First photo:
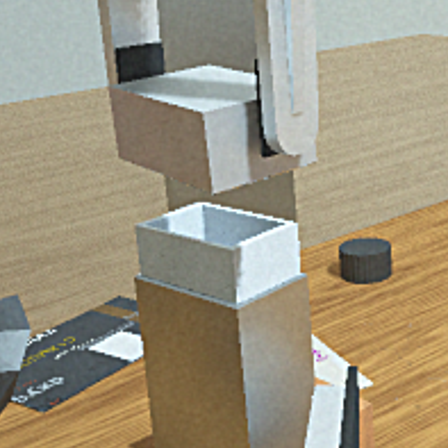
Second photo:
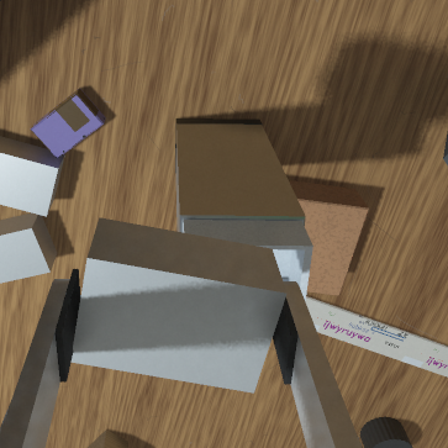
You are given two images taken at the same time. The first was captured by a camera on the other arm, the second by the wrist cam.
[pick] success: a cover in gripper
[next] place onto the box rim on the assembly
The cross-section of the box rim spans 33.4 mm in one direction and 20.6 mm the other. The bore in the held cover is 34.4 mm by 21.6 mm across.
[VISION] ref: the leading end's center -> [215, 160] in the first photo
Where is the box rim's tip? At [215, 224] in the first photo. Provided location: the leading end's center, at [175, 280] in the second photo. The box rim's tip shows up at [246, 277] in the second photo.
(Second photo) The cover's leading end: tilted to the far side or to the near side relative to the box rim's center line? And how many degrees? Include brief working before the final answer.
Leading end at [175, 280]
10 mm back along its center line: [174, 309]
If it were straight, that would be at [175, 311]
The difference has a component of 1.8 px to the near side
At about 4.01 px/mm, that's 1.8 / 4.01 = 0.4 mm
Its tail end leans asin(0.4 / 10) = 2° that way, so its leading end points to the far side
Final answer: Far side, 2°

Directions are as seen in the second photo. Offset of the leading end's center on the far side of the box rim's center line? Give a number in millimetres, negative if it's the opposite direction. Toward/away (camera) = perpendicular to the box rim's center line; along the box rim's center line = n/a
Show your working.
The second photo: leading end at [175, 280], box rim at [246, 277]
The first photo: leading end at [215, 160], box rim at [215, 224]
Let g be the gap along the axis, d the offset away from the second photo's camera, and s the offset to the right in the second photo
s ≈ -17.0 mm
In the second photo it looks -2.3 mm out along the axis: 0.61 g + 0.79 d + 0.08 s = -2.3
In the first photo it looks 12.9 mm out along the axis: 0.95 g + 0.24 d + 0.2 s = 12.9
Solving: g = 21.7 mm, d = -17.9 mm
Final answer: -17.9

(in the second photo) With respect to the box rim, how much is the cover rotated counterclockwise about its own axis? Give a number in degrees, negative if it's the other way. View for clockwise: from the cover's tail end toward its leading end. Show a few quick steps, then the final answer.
Across its leading end, its midline runs from [91, 265] to [257, 294]
Matched to the box rim, that would run from [90, 278] to [260, 282]
So it's rolled about 10° clockwise
Final answer: -10

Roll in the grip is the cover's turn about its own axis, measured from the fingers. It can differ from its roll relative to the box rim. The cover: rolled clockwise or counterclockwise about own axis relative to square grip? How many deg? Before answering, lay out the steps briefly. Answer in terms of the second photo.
Across its leading end, its midline runs from [91, 265] to [257, 294]
Square in the fingers, that would run from [90, 278] to [260, 282]
So it's rolled about 10° clockwise
Final answer: Clockwise, 10°
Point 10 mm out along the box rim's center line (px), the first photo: [211, 183]
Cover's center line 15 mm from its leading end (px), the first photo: [206, 89]
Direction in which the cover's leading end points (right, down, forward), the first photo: [0.06, 0.96, 0.29]
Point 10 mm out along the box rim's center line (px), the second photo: [251, 302]
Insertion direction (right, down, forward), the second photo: [0.02, -0.39, 0.92]
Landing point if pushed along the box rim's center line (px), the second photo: [174, 228]
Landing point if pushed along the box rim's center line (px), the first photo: [224, 259]

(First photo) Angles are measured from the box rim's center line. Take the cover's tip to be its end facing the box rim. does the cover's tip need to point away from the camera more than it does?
no

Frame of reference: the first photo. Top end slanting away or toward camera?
toward
